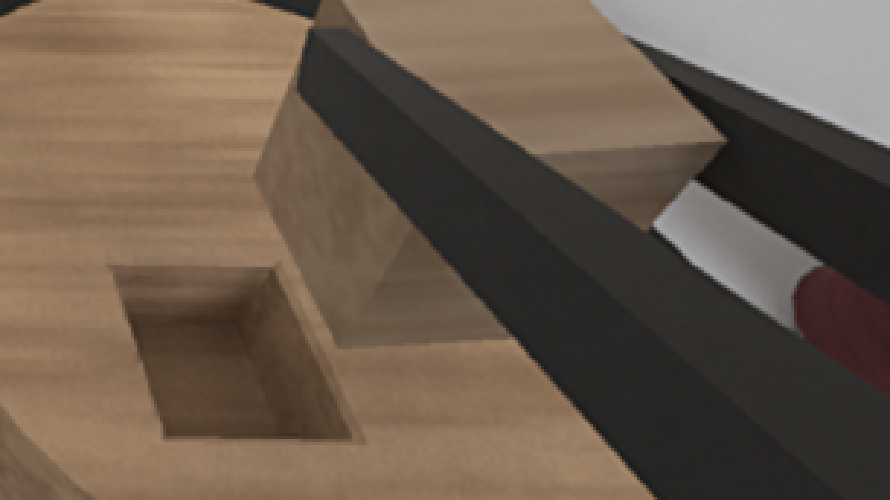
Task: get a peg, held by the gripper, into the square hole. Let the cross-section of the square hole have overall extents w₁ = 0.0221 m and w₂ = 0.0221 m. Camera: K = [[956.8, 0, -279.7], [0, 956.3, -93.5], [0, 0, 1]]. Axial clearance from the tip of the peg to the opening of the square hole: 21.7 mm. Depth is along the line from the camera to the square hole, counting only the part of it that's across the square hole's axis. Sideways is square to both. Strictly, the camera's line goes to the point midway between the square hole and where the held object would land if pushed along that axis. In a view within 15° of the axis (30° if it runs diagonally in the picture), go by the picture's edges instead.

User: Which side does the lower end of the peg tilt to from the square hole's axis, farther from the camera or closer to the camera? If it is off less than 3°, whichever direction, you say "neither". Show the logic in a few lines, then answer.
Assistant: Lower end at [389, 250]
30 mm back along its center line: [494, 75]
If it were straight, that would be at [532, 71]
The difference has a component of 19.5 px closer to the camera
At about 6.57 px/mm, that's 19.5 / 6.57 = 3.0 mm
Its upper end leans asin(3.0 / 30) = 6° that way, so its lower end points farther from the camera
Answer: farther

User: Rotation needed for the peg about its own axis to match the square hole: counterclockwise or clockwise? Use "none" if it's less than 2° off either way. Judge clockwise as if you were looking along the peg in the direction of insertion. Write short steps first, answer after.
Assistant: Across its lower end, its midline runs from [342, 170] to [443, 342]
Matched to the square hole, that would run from [343, 170] to [442, 343]
So it's rolled about 1° counterclockwise
Answer: none
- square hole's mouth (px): [225, 343]
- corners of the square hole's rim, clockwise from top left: [111, 261], [275, 264], [357, 437], [167, 434]
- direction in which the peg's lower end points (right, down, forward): [0.12, 0.76, 0.63]
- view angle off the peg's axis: 39°
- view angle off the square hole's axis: 36°
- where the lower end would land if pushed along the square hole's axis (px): [313, 345]
